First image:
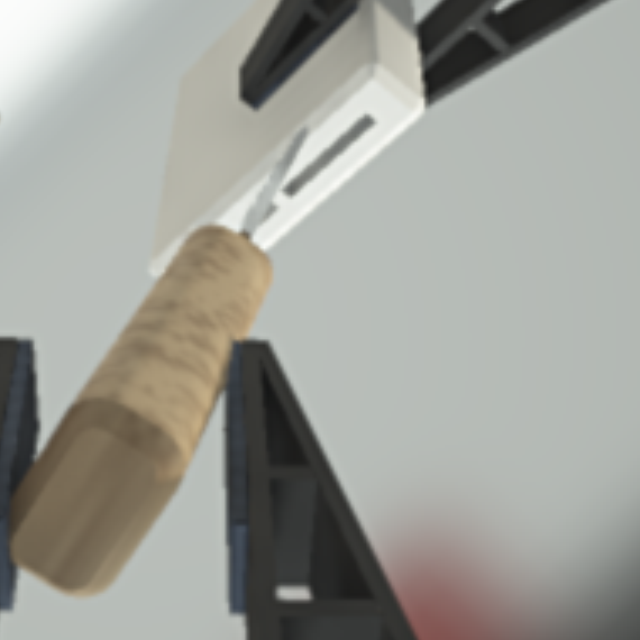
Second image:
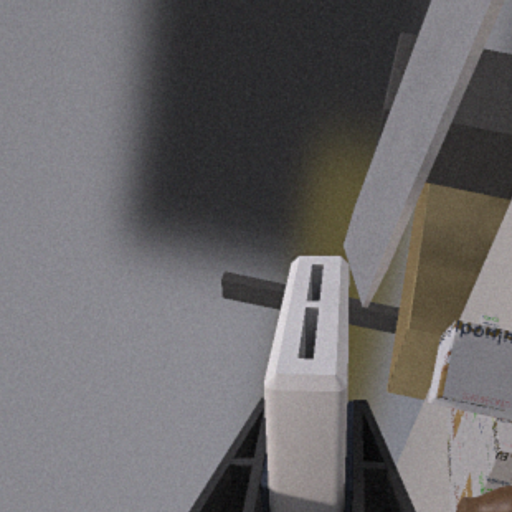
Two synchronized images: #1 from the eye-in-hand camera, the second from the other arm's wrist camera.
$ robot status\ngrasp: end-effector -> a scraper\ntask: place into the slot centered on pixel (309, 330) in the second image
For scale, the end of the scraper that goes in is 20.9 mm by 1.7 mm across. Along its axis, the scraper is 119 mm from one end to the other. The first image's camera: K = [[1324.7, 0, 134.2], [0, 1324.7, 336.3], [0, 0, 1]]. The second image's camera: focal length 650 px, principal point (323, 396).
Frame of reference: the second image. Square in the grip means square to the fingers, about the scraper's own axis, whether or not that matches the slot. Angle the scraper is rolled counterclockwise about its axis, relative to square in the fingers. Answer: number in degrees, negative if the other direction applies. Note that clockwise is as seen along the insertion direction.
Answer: -30
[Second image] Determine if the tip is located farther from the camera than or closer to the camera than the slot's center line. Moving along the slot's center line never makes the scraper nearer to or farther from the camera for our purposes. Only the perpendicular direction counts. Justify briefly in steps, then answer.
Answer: The second image: tip at (354, 274), slot at (309, 330)
The first image: tip at (275, 175), slot at (327, 157)
Let g be the gap along the axis, d the offset away from the second image's camera, and s the offset to the right in the second image
s ≈ 8.1 mm
In the second image it looks 10.1 mm out along the axis: 0.9 g + 0.43 d - 0.02 s = 10.1
In the first image it looks -8.8 mm across the axis (right is positive): -0.68 d - 0.73 s = -8.8
Solving: g = 9.4 mm, d = 4.2 mm
Answer: Farther
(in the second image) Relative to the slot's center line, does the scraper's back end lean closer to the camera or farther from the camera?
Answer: Closer
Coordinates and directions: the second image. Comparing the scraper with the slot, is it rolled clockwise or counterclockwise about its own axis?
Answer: Counterclockwise
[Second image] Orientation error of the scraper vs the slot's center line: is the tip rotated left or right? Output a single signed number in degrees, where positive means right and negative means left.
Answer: -17
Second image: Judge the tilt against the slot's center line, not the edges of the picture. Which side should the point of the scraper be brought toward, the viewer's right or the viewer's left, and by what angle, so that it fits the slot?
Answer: The viewer's right, 17°
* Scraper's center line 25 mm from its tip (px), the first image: (251, 216)
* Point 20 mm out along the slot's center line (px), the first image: (327, 222)
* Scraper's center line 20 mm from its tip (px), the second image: (395, 172)
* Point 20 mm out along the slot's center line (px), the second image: (308, 223)
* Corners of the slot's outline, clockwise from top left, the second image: (305, 306), (319, 307), (313, 359), (297, 358)
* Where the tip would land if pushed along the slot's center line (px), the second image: (353, 321)
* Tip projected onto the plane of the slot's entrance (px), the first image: (276, 146)
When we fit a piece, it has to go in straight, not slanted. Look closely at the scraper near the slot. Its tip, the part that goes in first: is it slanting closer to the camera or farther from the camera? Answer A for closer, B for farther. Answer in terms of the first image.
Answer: B
